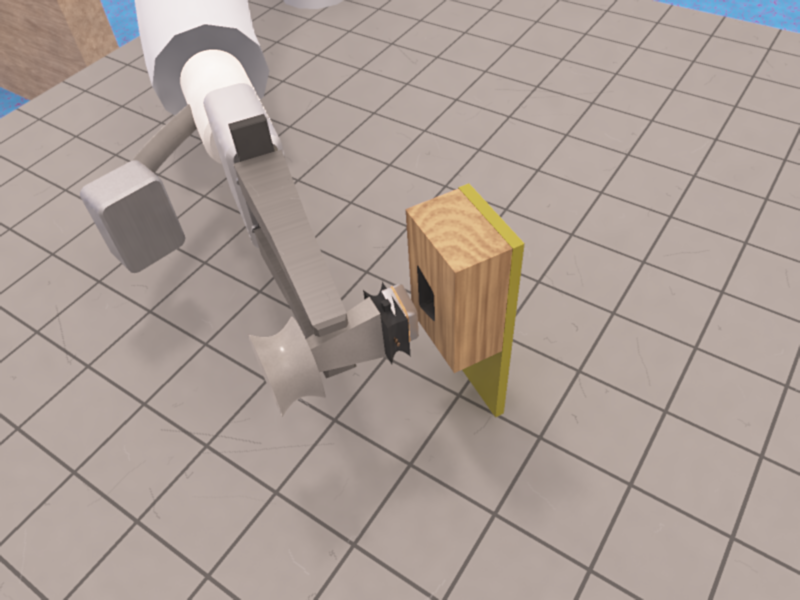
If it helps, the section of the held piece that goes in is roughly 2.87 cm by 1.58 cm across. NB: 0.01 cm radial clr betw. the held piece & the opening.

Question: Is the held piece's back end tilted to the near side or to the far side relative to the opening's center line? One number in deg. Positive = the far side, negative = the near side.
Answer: 0
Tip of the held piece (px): (410, 313)
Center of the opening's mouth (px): (426, 296)
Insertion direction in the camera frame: [0.89, -0.38, 0.26]
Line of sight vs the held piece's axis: 75 degrees
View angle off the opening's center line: 73 degrees
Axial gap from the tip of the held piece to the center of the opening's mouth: 9.3 mm
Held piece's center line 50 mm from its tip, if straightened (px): (307, 357)
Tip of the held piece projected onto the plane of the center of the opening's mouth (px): (428, 305)
